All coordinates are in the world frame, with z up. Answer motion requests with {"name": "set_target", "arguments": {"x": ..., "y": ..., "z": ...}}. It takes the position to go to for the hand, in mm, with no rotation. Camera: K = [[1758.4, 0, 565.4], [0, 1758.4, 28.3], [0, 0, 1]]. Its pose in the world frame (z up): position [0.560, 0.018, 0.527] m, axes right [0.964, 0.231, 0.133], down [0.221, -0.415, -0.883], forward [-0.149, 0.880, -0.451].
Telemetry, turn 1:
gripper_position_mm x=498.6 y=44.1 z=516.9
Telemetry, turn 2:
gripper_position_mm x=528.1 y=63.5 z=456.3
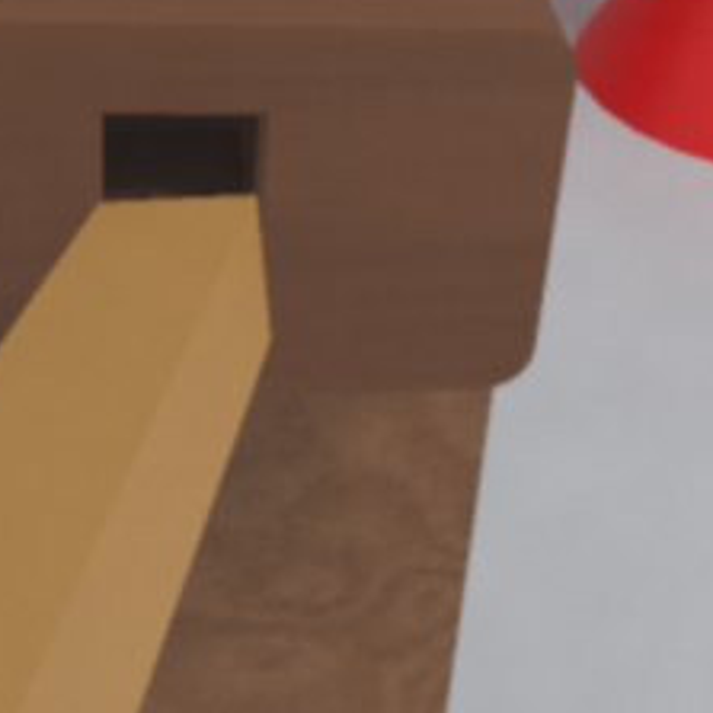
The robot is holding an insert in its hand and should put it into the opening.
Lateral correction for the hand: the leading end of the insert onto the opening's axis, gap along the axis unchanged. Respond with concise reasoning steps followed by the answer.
Now at x=528.1 y=63.5 z=456.3
Move by x=-0.2 y=-0.1 z=1.0
x: 528.1 - 0.2 = 527.9
y: 63.5 - 0.1 = 63.4
z: 456.3 + 1.0 = 457.3
Answer: {"name": "set_target", "arguments": {"x": 527.9, "y": 63.4, "z": 457.3}}
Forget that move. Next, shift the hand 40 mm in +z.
{"name": "set_target", "arguments": {"x": 528.1, "y": 63.5, "z": 496.3}}
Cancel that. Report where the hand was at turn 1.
x=498.6 y=44.1 z=516.9
